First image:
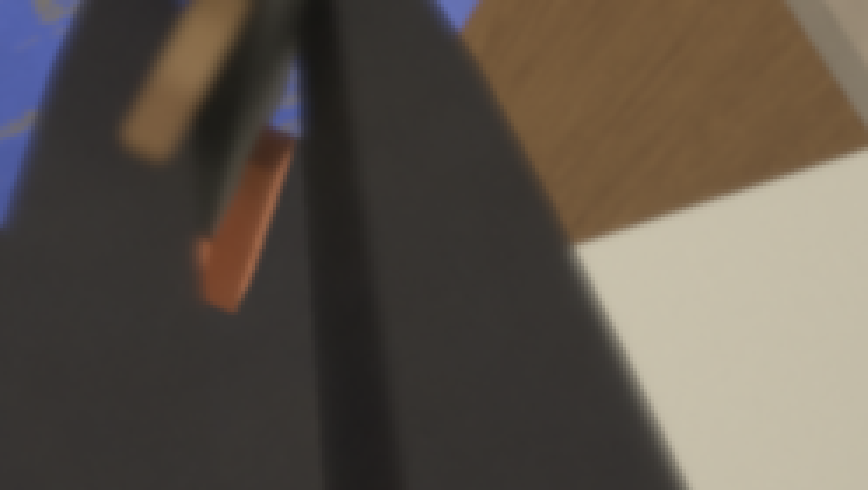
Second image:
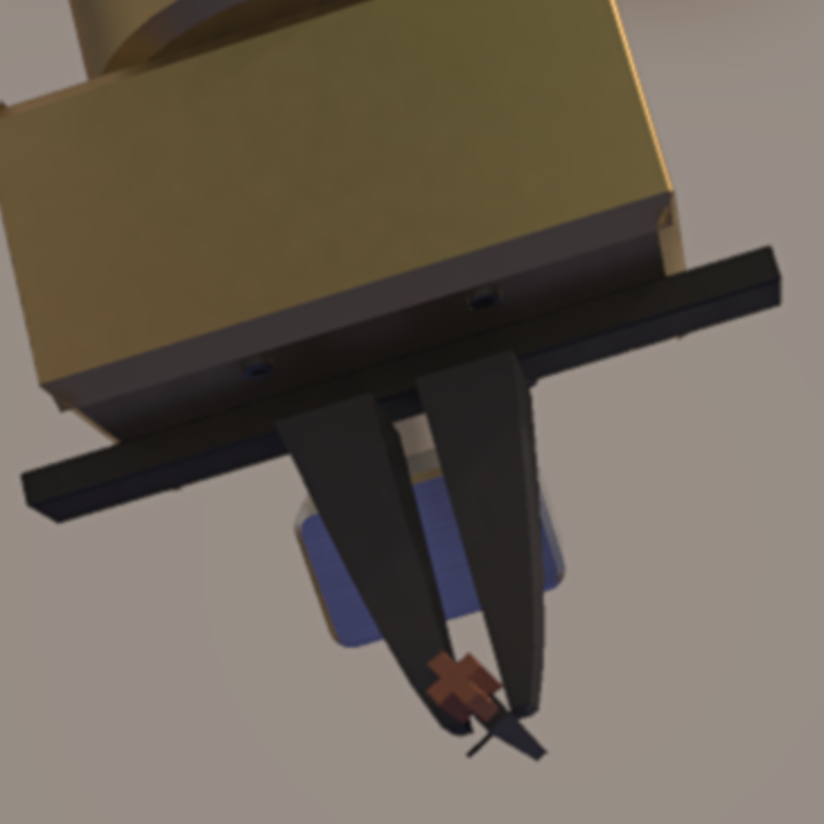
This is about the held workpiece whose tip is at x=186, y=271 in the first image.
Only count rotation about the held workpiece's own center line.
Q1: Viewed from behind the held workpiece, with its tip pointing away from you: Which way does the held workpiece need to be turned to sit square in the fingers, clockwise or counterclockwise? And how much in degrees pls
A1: Counterclockwise, 27 degrees
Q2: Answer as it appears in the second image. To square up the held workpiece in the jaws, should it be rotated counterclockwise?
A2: No
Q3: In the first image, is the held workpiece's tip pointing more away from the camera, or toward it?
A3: Away
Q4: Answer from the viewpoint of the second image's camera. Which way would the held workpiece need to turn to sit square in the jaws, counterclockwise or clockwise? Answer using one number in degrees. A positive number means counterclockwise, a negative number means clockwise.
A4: -27
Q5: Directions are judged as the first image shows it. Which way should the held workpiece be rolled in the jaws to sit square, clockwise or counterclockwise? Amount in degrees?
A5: Counterclockwise, 27 degrees
